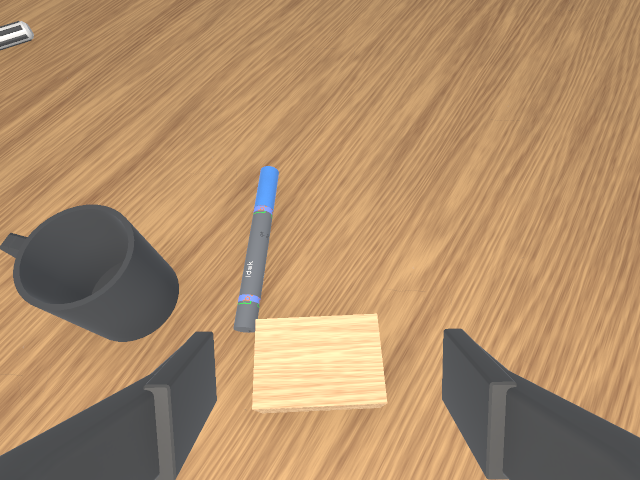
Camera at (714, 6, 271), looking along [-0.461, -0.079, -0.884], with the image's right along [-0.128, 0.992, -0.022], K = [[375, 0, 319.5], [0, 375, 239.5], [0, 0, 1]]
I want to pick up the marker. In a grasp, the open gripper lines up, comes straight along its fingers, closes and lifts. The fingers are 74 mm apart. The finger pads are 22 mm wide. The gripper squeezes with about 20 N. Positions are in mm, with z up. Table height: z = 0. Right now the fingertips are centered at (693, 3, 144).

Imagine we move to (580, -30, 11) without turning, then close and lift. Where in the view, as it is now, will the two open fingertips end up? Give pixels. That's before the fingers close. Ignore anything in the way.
(256, 241) and (350, 239)

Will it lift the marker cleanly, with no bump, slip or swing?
No

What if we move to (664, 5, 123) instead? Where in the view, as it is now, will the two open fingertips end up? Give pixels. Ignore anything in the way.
(252, 304) and (432, 302)

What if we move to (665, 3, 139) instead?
(237, 292) and (437, 290)

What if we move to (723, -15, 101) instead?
(182, 457) and (368, 456)

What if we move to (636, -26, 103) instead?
(210, 254) and (358, 252)
